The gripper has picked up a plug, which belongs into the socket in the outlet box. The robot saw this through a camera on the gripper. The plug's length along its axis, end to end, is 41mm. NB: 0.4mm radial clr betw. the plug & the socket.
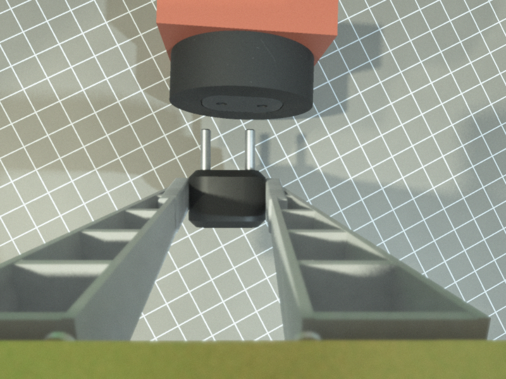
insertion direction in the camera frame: [0.03, -1.00, 0.02]
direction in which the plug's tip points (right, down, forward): [0.00, -1.00, 0.00]
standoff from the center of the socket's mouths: 14 mm

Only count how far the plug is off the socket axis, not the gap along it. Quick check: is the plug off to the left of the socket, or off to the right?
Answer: It's off to the left.

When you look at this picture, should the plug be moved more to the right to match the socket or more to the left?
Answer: right
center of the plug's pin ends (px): [227, 129]

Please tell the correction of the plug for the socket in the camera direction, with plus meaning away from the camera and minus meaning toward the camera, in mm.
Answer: +15 mm

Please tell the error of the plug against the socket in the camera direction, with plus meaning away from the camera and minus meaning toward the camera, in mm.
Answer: -15 mm
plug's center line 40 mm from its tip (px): [227, 222]
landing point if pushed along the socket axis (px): [228, 96]
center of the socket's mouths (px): [241, 104]
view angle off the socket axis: 77°
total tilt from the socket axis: 2°
